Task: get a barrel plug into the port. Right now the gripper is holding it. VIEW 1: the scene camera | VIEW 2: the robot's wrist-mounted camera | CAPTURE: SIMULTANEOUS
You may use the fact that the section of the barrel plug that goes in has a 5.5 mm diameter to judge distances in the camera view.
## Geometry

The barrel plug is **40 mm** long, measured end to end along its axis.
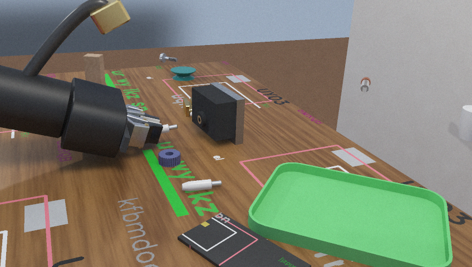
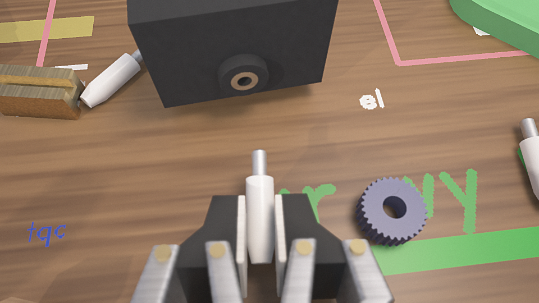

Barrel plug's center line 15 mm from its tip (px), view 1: (165, 128)
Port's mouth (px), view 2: (244, 81)
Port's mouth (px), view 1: (199, 119)
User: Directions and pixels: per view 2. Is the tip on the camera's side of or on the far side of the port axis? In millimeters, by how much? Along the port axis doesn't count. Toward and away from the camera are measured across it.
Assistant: Far side, 4 mm
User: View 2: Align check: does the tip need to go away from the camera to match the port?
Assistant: No
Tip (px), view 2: (259, 150)
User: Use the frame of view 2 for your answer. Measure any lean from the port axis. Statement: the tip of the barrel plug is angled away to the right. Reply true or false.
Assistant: true
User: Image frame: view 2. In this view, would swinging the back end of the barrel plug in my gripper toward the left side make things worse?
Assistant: Yes
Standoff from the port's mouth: 29 mm
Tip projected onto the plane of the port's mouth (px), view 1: (199, 122)
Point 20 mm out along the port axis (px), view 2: (254, 123)
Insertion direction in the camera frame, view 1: [0.87, -0.16, 0.46]
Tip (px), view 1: (177, 126)
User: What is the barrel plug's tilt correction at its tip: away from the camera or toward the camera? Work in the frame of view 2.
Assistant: The tip needs 5° away from the camera.
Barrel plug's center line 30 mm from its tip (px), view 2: (260, 232)
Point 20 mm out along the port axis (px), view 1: (184, 122)
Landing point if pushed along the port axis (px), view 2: (245, 87)
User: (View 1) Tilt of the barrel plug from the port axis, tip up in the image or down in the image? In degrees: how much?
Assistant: Up, 1°
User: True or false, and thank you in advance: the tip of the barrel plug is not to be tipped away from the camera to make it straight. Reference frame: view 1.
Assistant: False
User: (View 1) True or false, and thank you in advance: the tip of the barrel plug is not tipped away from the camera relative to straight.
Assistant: True
